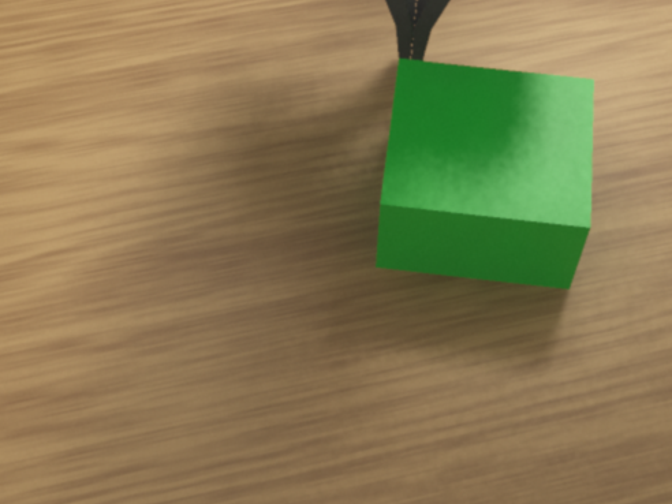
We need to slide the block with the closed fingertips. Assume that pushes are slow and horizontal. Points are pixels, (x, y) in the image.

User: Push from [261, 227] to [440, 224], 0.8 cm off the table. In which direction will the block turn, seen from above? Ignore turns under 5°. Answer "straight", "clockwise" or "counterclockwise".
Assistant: counterclockwise

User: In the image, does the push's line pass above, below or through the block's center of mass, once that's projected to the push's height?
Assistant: Below it

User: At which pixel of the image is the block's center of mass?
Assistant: [484, 173]

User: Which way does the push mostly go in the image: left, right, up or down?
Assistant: right
